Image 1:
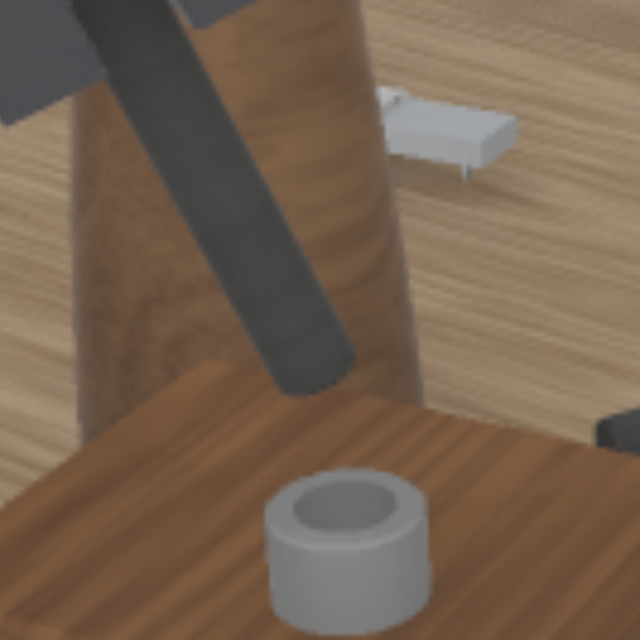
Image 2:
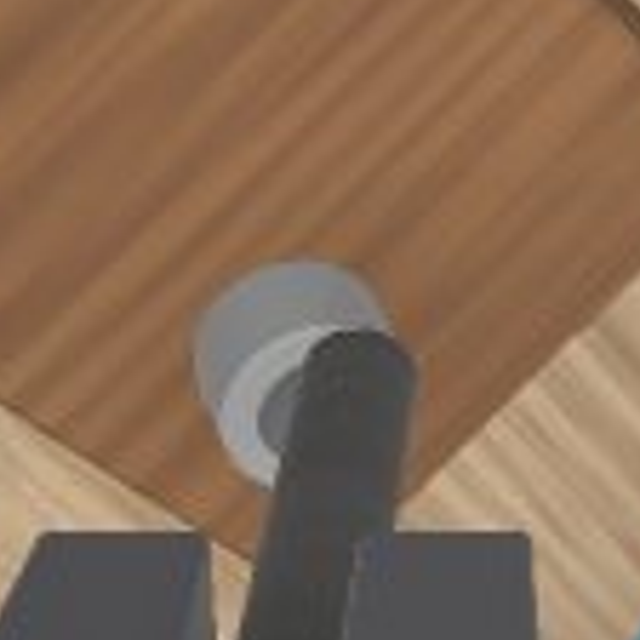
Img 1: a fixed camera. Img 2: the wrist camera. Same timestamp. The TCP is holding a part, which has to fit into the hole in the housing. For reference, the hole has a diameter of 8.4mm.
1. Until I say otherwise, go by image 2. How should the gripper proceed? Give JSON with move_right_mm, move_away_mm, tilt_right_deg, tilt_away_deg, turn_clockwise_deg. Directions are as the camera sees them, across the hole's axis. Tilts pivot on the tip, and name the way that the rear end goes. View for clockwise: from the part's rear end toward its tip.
{"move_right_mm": -3.3, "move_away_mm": 7.5, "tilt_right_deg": 18, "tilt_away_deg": 13, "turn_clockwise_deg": 0}
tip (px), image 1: (320, 375)
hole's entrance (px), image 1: (345, 505)
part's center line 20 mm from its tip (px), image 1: (210, 173)
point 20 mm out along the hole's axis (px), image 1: (329, 287)
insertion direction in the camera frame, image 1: [-0.04, 0.89, 0.46]
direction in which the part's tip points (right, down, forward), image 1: [0.32, 0.80, 0.50]
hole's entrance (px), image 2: (319, 412)
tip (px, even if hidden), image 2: (360, 374)
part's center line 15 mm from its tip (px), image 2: (334, 505)
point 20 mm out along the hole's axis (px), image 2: (405, 600)
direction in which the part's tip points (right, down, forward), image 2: [0.00, -0.39, 0.92]
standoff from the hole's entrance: 8.1 mm
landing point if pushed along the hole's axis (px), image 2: (326, 306)
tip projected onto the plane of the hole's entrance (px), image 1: (326, 459)
